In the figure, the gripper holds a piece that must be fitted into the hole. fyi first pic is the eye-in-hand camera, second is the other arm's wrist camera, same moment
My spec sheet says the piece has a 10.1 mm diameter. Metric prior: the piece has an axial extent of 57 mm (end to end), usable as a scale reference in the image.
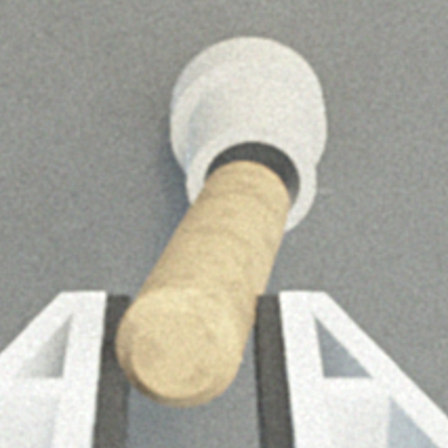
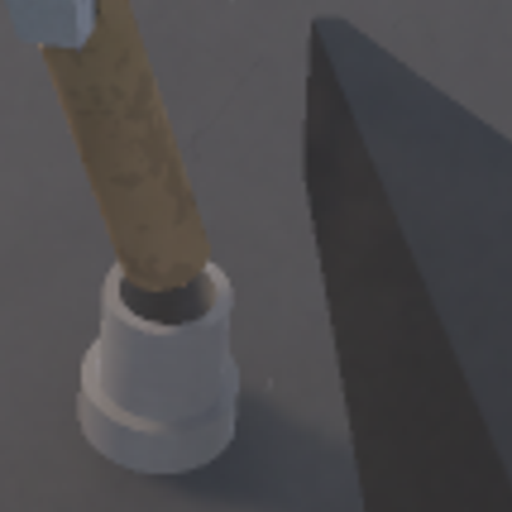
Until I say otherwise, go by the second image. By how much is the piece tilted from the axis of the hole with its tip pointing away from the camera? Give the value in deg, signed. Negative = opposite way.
3.8
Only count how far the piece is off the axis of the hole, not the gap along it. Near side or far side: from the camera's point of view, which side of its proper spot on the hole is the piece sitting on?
Near side
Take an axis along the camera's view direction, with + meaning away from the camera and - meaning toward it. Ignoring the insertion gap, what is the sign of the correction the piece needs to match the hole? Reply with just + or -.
+
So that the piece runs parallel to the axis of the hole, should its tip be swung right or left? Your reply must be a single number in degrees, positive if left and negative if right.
17.7
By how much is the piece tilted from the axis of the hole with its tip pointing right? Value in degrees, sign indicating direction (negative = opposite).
17.7
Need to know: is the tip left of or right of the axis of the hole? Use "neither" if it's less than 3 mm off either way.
neither
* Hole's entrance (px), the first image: [251, 184]
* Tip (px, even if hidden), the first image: [244, 204]
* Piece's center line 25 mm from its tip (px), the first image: [219, 258]
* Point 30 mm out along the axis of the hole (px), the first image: [260, 329]
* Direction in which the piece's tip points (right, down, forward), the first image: [0.13, -0.29, 0.95]
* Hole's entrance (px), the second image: [168, 290]
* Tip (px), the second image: [169, 266]
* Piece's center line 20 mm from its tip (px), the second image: [122, 133]
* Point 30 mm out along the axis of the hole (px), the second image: [186, 77]
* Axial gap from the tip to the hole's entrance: 4.5 mm
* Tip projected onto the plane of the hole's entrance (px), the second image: [166, 296]
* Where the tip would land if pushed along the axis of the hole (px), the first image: [243, 185]
